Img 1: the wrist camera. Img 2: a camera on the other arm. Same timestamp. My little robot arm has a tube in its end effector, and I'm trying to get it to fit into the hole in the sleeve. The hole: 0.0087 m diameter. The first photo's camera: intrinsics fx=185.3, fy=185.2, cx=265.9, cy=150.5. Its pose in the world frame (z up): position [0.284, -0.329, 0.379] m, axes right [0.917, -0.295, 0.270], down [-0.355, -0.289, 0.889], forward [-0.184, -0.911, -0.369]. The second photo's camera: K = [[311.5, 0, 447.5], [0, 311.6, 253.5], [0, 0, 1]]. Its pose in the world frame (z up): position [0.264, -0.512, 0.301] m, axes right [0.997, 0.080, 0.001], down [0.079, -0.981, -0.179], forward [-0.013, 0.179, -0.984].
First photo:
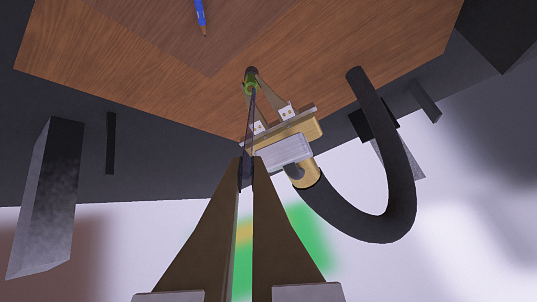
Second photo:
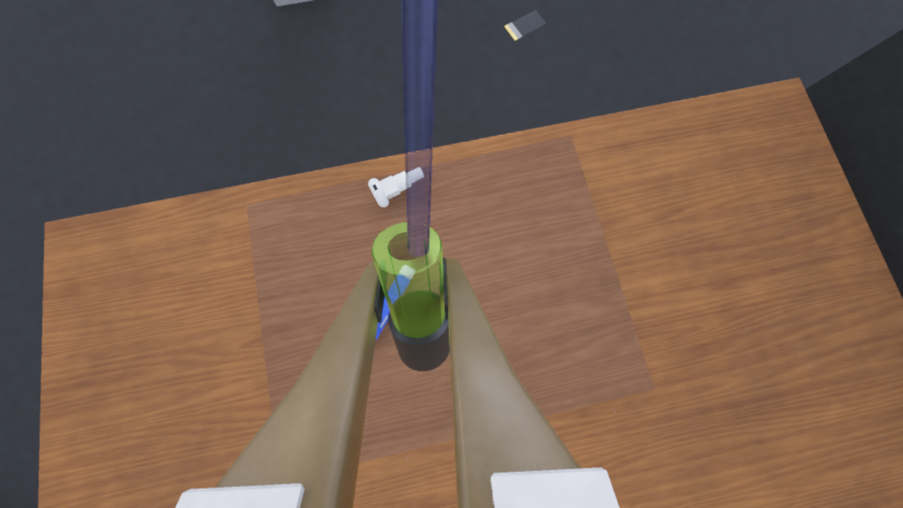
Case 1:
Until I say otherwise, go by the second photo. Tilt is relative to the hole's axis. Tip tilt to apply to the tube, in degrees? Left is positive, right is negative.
-6.3°
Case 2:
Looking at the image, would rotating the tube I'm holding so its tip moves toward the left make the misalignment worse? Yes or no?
Yes
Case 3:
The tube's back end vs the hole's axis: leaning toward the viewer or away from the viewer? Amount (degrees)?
Away, 8.6 deg
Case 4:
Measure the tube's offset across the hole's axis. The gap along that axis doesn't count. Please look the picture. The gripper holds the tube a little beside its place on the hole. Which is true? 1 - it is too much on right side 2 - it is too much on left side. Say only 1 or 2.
1
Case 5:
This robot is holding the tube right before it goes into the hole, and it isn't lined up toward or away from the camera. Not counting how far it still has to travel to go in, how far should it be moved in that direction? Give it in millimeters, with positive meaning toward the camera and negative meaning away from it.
-2.6 mm
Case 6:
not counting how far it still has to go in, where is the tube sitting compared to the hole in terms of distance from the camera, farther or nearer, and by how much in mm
nearer, 2.6 mm
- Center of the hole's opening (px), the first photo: (250, 89)
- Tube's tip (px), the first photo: (254, 89)
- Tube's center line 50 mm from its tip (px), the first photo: (252, 101)
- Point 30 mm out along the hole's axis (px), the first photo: (250, 100)
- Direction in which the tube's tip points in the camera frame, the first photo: [-0.04, -0.50, 0.86]
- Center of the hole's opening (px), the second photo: (406, 245)
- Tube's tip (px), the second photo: (418, 249)
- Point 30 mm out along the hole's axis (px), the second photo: (383, 115)
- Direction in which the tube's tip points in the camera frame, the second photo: [-0.07, 0.76, 0.65]
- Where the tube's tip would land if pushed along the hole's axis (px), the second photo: (418, 252)
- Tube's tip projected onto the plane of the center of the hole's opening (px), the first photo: (254, 89)
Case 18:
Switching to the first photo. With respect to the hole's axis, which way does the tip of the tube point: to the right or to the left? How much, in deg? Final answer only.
Right, 1.2 deg
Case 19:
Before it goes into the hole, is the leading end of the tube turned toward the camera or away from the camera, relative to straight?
away
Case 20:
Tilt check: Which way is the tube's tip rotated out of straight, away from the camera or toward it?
The tip is rotated 10.6° away from the camera.
